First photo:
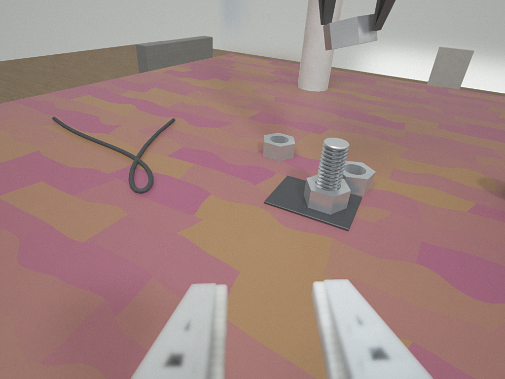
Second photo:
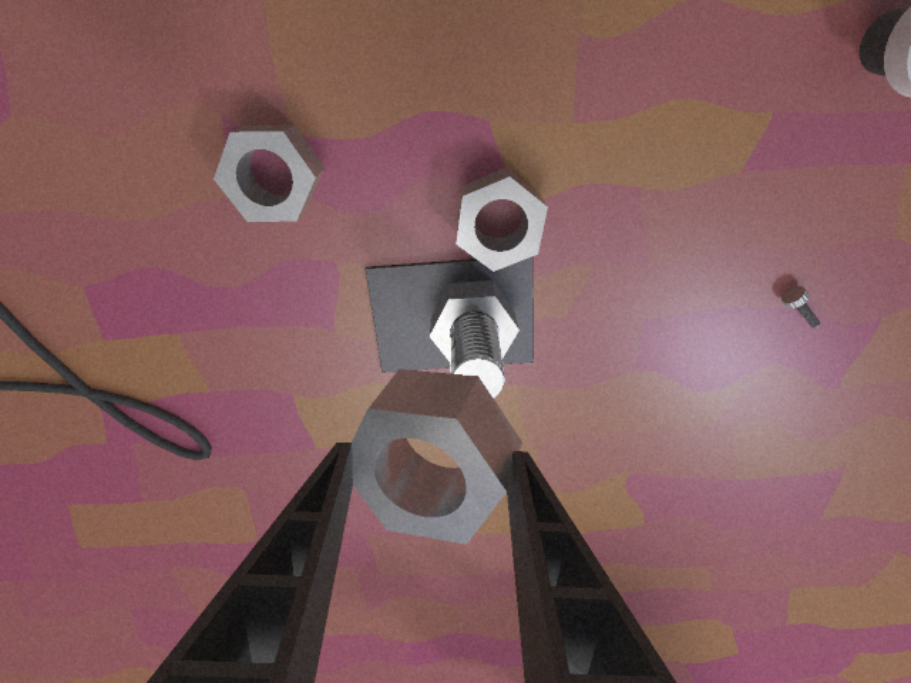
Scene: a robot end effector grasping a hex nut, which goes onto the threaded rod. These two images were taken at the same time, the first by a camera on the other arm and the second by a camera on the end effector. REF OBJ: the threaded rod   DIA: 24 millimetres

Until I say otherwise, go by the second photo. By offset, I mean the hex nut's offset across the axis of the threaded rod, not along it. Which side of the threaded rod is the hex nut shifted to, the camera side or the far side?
The camera side, 32.6 mm.

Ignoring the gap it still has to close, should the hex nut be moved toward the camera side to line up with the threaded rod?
No

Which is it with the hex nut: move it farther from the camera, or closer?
Move it farther from the camera, 32.6 mm.

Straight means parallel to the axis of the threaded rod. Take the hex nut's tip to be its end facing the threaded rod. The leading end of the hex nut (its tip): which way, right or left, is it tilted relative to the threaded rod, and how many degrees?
Right, 17°

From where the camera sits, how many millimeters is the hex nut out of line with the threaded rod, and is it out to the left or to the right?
12.1 mm, to the left

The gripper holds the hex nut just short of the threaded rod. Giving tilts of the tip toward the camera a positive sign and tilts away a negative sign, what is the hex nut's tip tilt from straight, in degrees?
-2°
